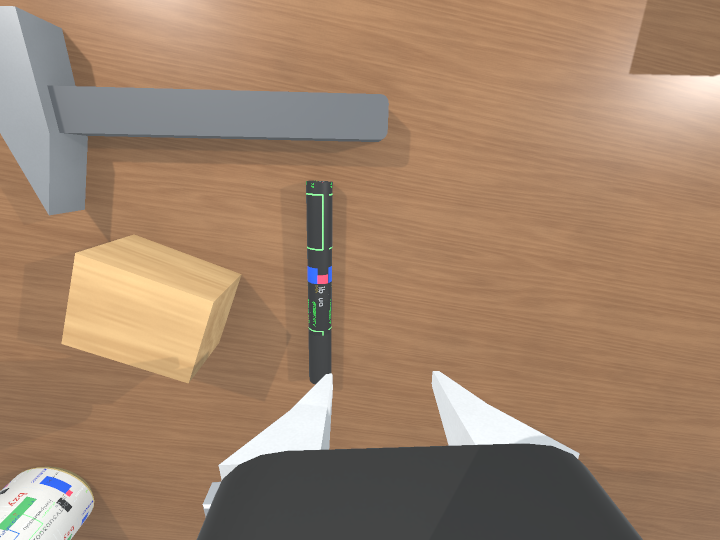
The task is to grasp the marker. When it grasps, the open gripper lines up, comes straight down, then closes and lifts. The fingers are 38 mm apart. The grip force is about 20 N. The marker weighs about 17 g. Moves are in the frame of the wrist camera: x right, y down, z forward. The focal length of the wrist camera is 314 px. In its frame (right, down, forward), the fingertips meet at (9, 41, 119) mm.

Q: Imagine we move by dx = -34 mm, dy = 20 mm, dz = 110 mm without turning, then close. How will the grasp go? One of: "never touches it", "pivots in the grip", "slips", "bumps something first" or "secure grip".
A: secure grip

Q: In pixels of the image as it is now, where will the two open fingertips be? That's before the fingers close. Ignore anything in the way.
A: (298, 354) and (350, 353)

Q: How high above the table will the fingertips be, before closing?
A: 5 mm
